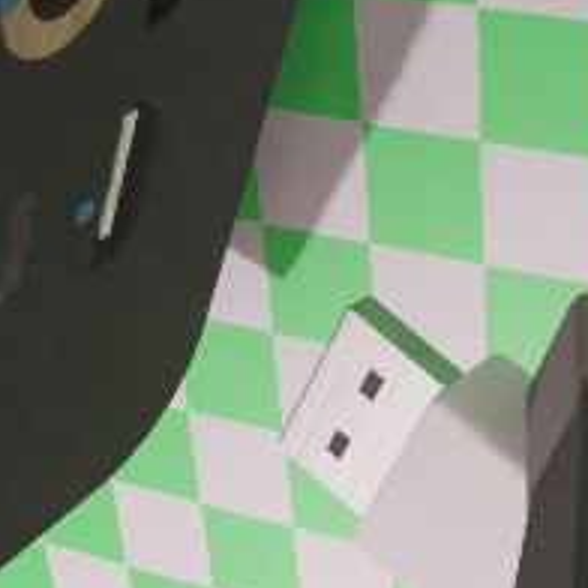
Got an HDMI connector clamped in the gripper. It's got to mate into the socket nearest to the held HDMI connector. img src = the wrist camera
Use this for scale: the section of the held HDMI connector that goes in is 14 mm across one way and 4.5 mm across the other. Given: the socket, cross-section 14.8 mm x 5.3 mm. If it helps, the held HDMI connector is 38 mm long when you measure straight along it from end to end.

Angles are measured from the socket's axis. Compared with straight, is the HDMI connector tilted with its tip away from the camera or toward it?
It's tilted with its tip away from the camera.
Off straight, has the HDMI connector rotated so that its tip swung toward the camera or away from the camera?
Away from the camera
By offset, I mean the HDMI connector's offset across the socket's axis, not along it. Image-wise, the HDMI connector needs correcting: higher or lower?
Higher
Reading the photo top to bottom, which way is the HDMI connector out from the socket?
Toward the bottom
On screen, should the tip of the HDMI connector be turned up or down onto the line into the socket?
down
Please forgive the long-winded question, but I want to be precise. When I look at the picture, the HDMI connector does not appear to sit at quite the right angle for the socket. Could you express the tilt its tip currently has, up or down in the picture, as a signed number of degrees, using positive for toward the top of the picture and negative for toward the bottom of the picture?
+9°
